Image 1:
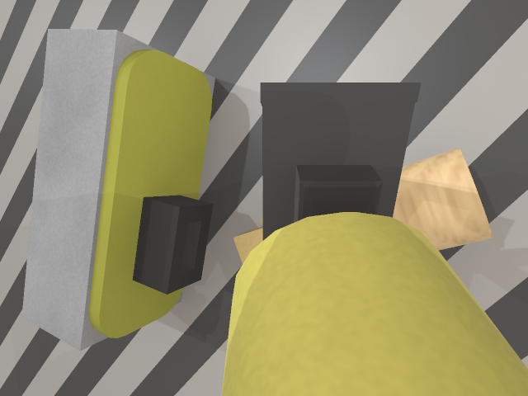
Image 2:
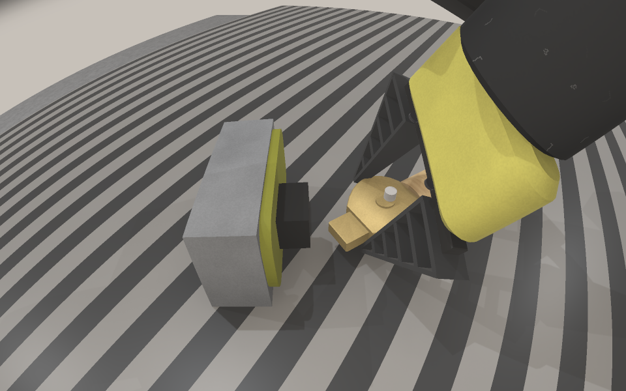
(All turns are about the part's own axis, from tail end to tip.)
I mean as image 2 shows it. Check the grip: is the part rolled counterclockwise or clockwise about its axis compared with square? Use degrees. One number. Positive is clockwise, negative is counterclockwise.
-19
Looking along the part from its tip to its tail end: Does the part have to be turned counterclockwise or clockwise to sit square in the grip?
clockwise
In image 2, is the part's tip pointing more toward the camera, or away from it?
toward
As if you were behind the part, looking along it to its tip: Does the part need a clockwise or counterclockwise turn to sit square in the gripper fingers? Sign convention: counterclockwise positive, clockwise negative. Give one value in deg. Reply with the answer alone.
19
